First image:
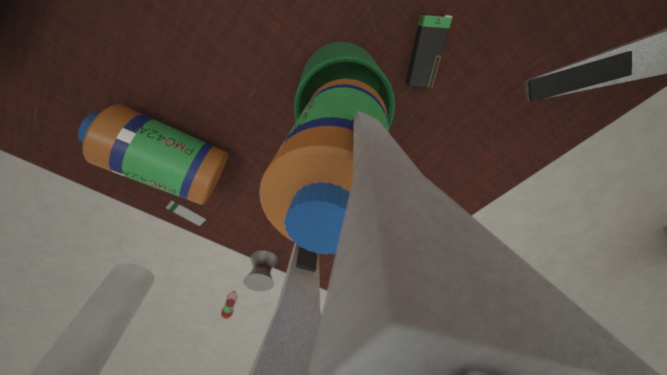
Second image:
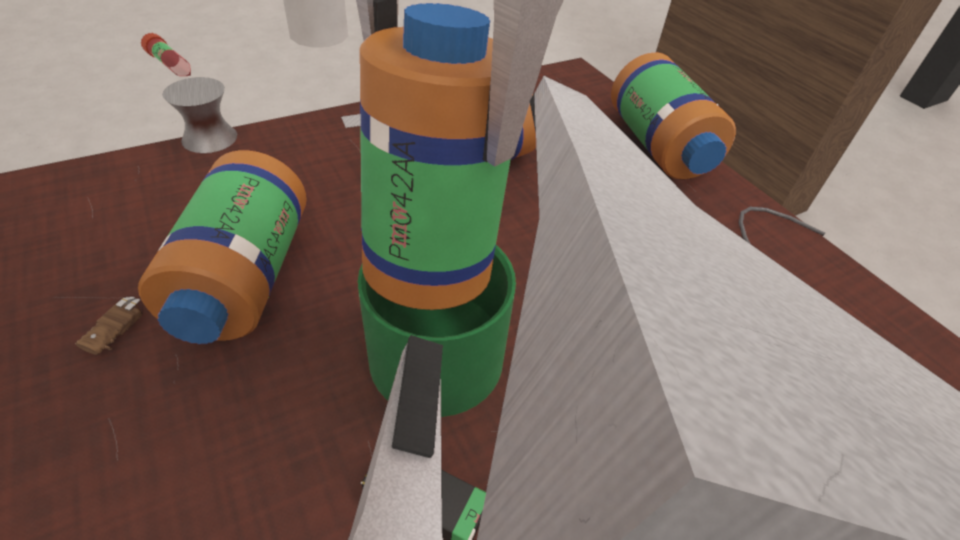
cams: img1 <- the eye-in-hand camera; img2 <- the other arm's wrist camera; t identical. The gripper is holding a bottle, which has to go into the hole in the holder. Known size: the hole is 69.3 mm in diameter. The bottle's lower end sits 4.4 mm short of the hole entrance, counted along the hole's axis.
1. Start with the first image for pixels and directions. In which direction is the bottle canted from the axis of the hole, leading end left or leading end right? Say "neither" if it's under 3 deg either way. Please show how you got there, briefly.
Leading end at [346, 120]
50 mm back along its center line: [338, 152]
If it were straight, that would be at [351, 152]
The difference has a component of 12.1 px left
At about 1.66 px/mm, that's 12.1 / 1.66 = 7.3 mm
Its rear end leans asin(7.3 / 50) = 8° that way, so its leading end points right
Answer: right

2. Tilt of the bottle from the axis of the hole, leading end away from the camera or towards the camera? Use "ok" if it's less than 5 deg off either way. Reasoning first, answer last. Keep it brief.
Leading end at [346, 120]
50 mm back along its center line: [338, 152]
If it were straight, that would be at [351, 152]
The difference has a component of 2.0 px towards the camera
At about 1.46 px/mm, that's 2.0 / 1.46 = 1.4 mm
Its rear end leans asin(1.4 / 50) = 2° that way, so its leading end points away from the camera
Answer: ok

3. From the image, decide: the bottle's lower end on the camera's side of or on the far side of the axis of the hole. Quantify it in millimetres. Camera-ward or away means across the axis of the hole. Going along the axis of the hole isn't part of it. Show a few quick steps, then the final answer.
The first image: leading end at [346, 120], hole at [344, 112]
The second image: leading end at [427, 269], hole at [437, 277]
Let g be the gap along the axis, d the offset away from the first image's camera, and s the offset to the right in the first image
s ≈ 0.3 mm
In the first image it looks 6.4 mm out along the axis: 0.35 g + 0.94 d = 6.4
In the second image it looks 3.8 mm out along the axis: 0.68 g + 0.19 d - 0.71 s = 3.8
Solving: g = 4.5 mm, d = 5.1 mm
Answer: far side, 5.1 mm
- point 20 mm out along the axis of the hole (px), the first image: [346, 122]
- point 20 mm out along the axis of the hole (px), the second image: [438, 247]
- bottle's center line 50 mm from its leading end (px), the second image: [434, 177]
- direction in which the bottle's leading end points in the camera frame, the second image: [-0.12, 0.78, 0.62]
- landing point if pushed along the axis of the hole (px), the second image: [427, 275]
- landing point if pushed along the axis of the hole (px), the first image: [345, 118]
